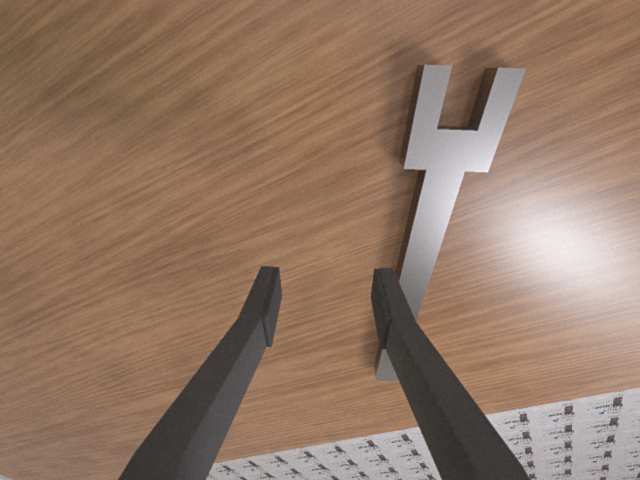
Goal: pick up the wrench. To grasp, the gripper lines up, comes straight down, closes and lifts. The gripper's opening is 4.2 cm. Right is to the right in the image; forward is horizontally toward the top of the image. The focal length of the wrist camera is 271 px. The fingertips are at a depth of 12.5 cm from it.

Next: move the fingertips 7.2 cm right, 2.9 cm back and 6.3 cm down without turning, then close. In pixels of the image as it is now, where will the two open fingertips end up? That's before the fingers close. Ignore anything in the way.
(397, 256) and (457, 257)

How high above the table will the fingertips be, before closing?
0.6 cm

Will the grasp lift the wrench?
Yes

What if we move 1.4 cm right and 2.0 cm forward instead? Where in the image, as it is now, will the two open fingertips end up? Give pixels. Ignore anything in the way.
(310, 245) and (410, 246)

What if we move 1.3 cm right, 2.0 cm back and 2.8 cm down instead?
(312, 277) and (384, 278)

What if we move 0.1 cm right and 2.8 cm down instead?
(291, 247) and (367, 248)

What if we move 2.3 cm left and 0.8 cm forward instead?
(230, 267) and (323, 268)

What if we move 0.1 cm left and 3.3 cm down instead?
(287, 243) and (361, 244)

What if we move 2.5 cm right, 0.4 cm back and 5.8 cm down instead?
(333, 228) and (398, 229)

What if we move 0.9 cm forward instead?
(279, 266) and (374, 267)

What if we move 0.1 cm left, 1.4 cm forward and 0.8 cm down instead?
(279, 247) and (370, 248)
